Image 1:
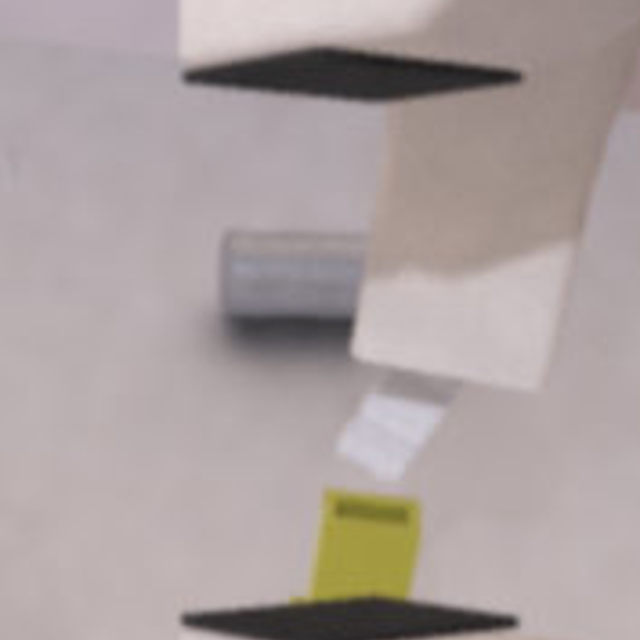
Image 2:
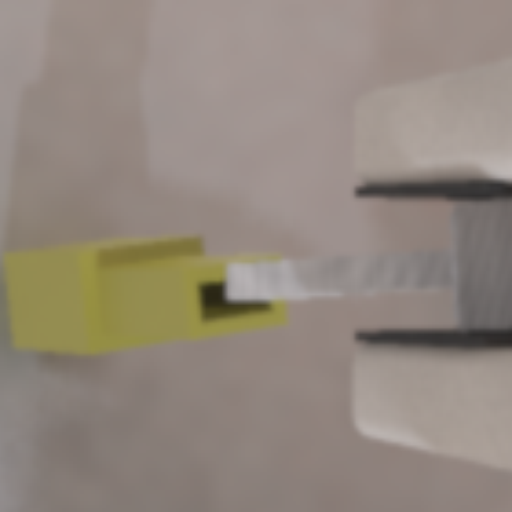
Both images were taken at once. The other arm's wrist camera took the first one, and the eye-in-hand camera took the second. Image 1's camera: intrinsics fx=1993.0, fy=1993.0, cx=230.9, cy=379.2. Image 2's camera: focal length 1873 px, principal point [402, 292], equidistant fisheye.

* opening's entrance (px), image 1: [372, 510]
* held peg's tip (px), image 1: [364, 462]
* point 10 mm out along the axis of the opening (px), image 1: [384, 443]
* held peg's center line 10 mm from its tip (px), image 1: [406, 402]
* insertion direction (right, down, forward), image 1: [-0.11, 0.84, 0.52]
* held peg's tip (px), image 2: [250, 282]
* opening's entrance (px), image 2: [236, 297]
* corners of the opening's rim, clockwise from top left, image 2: [199, 283], [269, 273], [272, 310], [203, 321]
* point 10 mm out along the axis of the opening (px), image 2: [290, 298]
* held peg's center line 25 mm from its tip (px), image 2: [468, 268]
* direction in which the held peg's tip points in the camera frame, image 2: [-0.86, 0.05, 0.51]
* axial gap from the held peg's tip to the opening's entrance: 5.7 mm
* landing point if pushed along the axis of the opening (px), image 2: [220, 281]
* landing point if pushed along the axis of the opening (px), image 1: [357, 500]
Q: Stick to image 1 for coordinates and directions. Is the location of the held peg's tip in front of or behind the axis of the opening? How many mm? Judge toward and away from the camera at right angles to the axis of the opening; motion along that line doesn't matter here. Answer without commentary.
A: behind, 1.6 mm
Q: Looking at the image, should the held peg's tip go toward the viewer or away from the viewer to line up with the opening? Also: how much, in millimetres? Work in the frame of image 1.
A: toward, 1.6 mm
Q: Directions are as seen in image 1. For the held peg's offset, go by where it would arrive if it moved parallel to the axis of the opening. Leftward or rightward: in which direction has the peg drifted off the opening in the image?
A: Leftward
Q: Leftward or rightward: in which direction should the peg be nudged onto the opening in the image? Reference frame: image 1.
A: Rightward
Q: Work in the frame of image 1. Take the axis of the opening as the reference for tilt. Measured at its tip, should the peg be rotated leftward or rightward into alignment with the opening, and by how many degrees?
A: Rightward, 22°
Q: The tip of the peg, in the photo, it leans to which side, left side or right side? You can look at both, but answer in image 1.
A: left
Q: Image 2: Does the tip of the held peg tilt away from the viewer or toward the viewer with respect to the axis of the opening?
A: toward
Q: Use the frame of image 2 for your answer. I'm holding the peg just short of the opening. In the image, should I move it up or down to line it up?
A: down
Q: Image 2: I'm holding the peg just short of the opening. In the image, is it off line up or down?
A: up
